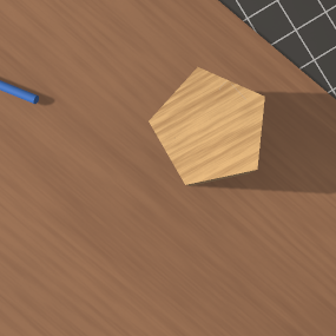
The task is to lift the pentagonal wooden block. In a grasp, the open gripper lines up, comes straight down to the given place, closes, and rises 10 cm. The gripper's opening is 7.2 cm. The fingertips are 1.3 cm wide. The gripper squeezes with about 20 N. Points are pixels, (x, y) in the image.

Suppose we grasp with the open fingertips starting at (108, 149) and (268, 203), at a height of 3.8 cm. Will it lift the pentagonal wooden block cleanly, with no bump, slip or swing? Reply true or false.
false
